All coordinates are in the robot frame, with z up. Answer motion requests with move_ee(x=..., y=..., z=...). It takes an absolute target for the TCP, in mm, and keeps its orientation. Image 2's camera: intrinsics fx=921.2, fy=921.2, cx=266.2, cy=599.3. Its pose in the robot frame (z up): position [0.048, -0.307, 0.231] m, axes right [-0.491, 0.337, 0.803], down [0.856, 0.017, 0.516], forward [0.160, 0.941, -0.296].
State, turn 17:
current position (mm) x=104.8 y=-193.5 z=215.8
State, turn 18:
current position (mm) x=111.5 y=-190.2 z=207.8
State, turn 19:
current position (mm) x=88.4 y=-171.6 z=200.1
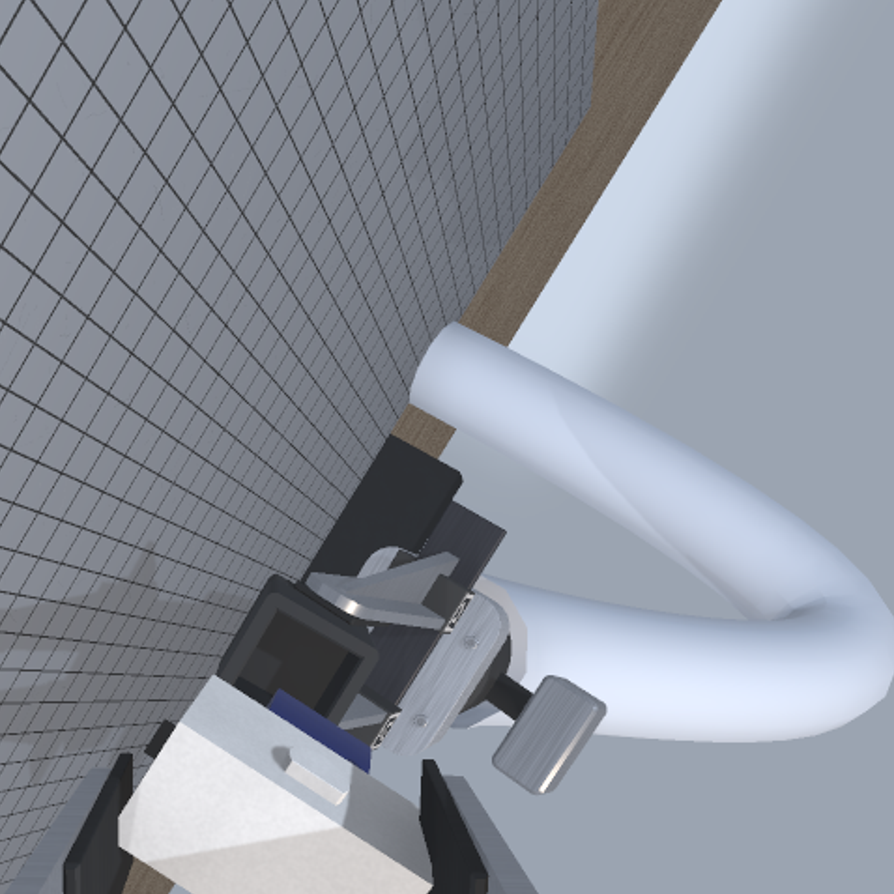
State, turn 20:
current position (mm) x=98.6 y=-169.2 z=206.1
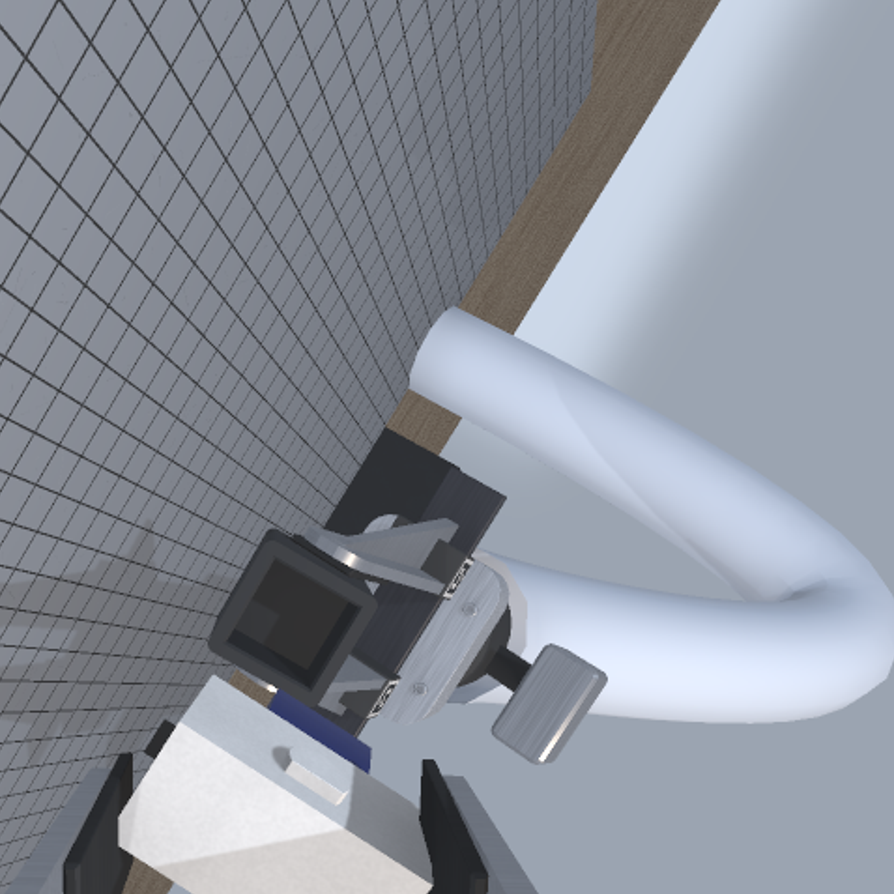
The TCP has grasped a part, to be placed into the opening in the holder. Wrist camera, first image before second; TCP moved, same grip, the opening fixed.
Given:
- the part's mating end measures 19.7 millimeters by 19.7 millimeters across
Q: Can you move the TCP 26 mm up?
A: move_ee(x=98.6, y=-169.2, z=232.1)
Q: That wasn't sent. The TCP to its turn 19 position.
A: move_ee(x=88.4, y=-171.6, z=200.1)
